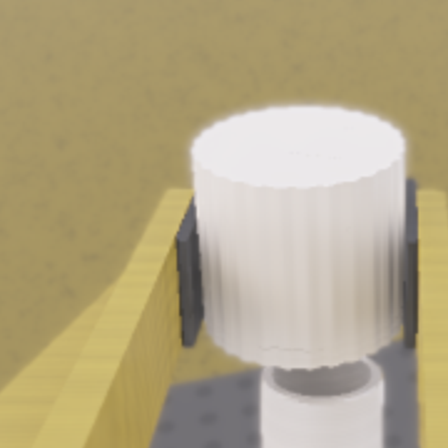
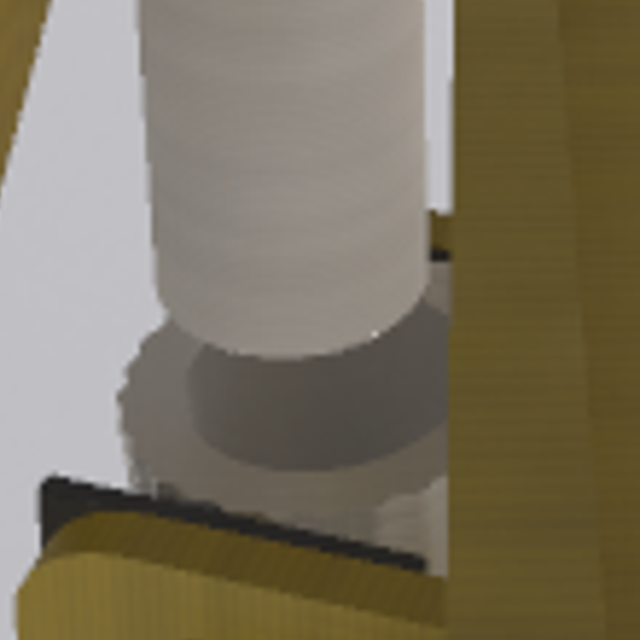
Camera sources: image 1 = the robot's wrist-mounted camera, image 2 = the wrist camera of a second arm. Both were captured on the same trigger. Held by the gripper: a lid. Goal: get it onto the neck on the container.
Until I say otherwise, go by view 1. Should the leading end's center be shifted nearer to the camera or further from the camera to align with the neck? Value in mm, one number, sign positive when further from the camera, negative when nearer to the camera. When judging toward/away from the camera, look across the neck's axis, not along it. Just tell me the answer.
+0.8
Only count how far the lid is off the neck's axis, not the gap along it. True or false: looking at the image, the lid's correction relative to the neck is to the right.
True
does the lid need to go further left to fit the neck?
no
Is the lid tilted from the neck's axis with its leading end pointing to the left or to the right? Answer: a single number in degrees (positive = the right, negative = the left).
+1
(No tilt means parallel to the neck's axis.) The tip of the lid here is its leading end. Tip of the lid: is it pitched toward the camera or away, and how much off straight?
Away, 5°
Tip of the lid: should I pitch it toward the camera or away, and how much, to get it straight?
Toward, 5°
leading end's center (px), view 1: (305, 317)
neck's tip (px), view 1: (322, 373)
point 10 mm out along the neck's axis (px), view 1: (321, 279)
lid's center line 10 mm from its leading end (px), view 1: (301, 222)
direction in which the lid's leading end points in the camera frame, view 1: [0.00, 0.89, 0.46]
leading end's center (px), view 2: (327, 376)
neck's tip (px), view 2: (292, 276)
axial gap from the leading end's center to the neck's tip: 6.5 mm
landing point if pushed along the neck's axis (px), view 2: (322, 259)
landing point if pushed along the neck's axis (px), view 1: (305, 377)
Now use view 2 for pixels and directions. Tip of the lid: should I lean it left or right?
Right.
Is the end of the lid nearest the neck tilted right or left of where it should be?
left
